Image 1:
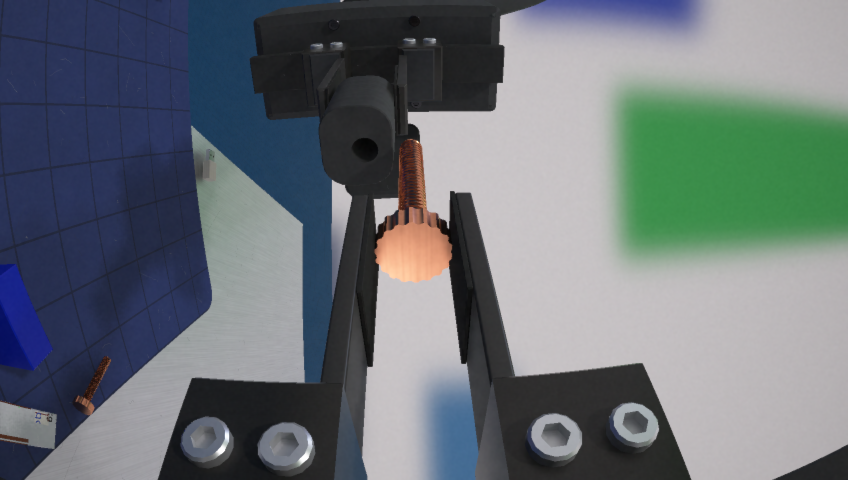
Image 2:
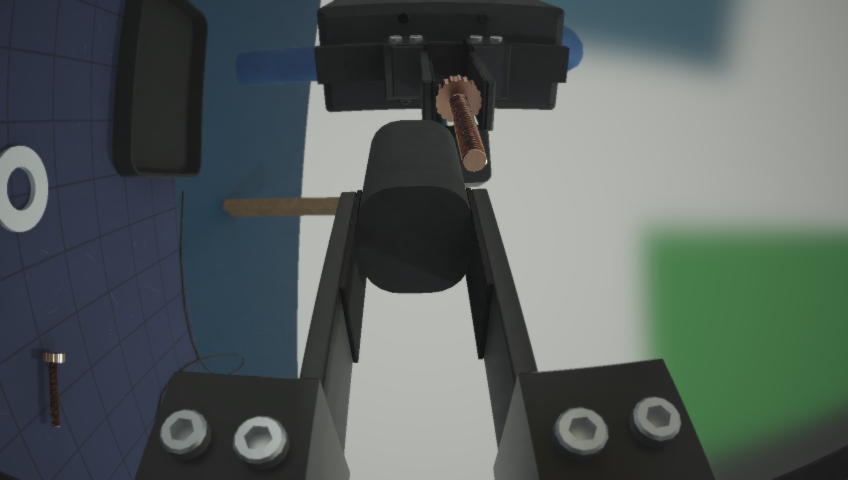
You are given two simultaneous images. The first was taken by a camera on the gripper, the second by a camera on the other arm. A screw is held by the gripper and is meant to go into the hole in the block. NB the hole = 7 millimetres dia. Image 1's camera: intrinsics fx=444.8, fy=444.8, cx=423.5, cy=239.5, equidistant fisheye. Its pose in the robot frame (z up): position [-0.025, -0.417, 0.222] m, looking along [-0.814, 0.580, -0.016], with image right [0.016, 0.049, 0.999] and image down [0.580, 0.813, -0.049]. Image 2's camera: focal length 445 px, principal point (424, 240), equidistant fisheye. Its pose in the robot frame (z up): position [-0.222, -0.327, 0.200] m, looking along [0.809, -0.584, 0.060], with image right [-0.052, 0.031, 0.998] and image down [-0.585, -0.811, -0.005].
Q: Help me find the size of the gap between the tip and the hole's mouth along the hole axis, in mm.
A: 0 mm

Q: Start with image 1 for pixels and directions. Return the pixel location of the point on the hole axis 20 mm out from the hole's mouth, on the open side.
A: (357, 187)

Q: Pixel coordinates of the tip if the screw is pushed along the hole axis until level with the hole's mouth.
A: (410, 148)

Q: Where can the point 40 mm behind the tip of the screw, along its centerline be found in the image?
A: (413, 249)

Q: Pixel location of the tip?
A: (410, 148)

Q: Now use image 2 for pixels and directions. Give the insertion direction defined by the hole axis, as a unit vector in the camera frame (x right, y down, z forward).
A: [0.03, 0.58, -0.81]

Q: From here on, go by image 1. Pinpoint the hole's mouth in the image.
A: (364, 150)

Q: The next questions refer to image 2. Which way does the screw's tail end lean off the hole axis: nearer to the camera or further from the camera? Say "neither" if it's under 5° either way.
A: neither

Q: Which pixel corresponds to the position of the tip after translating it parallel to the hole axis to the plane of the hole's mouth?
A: (474, 161)

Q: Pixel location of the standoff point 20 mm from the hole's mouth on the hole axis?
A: (420, 129)

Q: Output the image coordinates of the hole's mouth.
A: (422, 162)

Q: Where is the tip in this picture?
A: (474, 161)

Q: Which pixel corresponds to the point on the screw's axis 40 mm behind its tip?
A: (457, 98)

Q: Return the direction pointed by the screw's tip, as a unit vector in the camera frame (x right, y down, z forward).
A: [0.03, 0.63, -0.77]

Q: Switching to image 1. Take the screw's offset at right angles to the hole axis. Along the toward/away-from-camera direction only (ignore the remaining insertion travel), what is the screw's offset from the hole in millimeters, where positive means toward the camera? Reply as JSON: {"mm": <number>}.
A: {"mm": 2}

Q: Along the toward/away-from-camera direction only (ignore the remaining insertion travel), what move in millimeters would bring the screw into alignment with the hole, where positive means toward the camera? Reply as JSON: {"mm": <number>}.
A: {"mm": -2}
